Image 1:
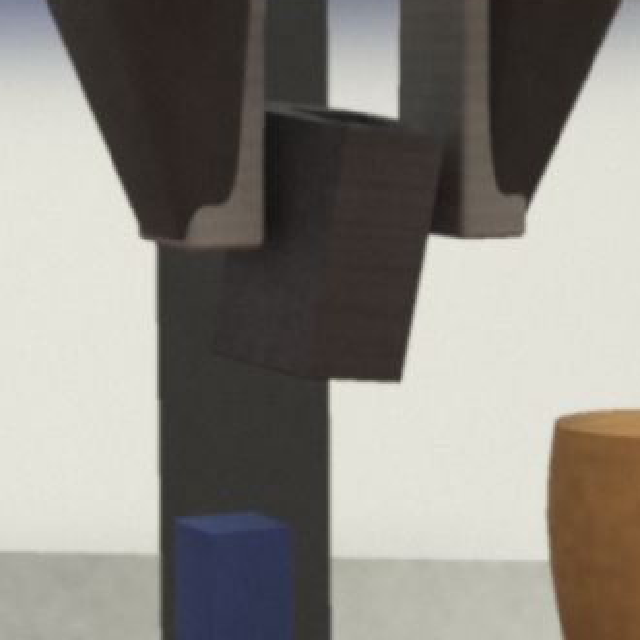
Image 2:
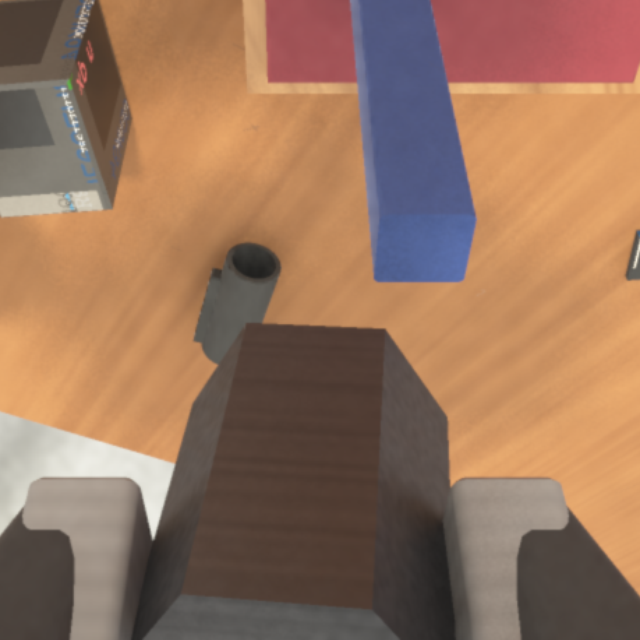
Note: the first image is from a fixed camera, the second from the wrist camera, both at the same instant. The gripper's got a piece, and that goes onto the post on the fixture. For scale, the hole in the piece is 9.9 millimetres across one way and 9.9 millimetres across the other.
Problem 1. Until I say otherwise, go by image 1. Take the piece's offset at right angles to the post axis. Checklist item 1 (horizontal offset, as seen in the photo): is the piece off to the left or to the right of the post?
Right

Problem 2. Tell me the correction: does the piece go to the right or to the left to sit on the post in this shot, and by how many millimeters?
To the left, 7.9 millimeters

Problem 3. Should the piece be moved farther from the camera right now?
No

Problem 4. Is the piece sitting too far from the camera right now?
Yes

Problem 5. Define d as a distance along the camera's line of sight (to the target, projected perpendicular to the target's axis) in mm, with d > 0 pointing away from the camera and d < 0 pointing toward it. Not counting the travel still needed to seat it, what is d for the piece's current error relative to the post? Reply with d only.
8.5

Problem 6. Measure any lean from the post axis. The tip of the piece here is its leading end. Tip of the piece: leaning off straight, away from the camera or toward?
Away

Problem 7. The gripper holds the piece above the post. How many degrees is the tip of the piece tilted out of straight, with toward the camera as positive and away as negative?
-5°

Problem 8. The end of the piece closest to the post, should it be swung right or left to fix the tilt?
It should be swung right.
